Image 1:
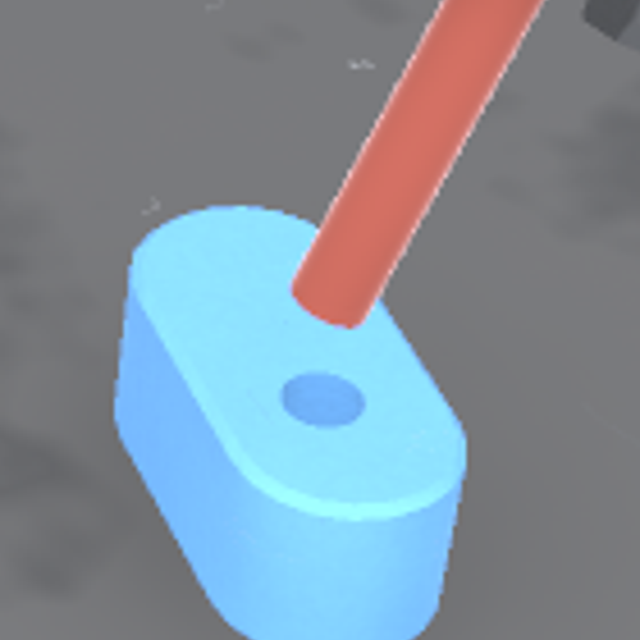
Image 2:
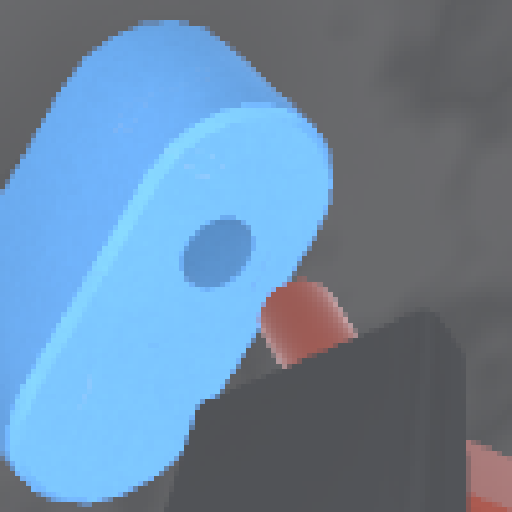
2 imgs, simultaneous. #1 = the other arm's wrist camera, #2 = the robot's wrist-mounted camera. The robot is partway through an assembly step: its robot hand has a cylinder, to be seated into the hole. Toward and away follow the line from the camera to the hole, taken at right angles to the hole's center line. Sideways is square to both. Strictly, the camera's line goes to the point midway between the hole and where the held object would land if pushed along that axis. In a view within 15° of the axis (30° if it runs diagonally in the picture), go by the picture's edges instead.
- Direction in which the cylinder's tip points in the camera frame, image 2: [-0.32, -0.47, 0.82]
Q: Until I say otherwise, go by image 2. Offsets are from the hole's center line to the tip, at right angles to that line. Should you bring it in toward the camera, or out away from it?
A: In toward the camera
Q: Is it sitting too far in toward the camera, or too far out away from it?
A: Too far out away from it
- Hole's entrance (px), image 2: [217, 253]
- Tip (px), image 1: [327, 301]
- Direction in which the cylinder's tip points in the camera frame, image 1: [-0.37, 0.73, 0.57]
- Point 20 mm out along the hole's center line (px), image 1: [360, 166]
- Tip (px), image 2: [298, 316]
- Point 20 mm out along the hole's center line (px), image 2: [359, 400]
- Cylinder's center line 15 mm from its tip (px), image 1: [426, 121]
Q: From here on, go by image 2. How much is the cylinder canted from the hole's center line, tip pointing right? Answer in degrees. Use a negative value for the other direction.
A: 6
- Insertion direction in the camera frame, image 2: [-0.56, -0.57, 0.60]
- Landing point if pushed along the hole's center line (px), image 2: [233, 250]
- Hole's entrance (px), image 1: [322, 399]
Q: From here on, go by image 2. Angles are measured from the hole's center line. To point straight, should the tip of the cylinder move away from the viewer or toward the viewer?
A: toward
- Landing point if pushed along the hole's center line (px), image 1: [310, 408]
